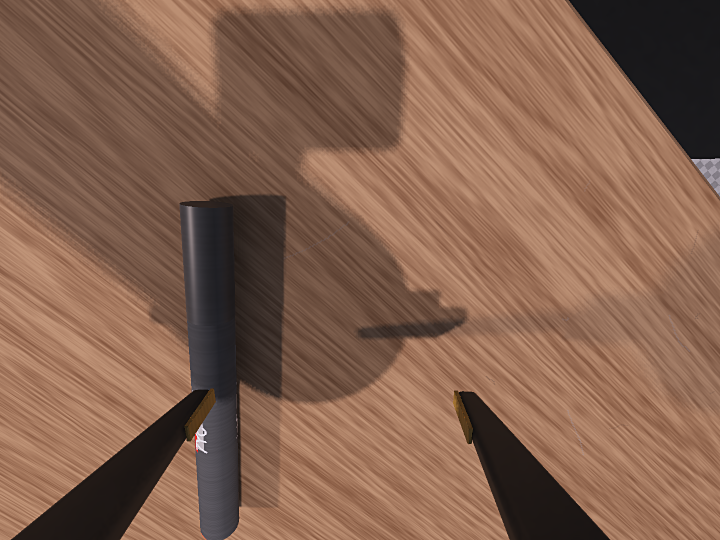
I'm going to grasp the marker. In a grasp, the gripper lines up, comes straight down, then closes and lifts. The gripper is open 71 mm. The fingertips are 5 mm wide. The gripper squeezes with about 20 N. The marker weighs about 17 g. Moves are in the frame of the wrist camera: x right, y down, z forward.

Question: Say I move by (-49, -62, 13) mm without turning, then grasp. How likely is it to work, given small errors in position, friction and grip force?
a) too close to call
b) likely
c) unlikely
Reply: a

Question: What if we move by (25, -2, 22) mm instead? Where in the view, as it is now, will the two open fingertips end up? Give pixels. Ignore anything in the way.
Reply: (308, 368) and (506, 369)
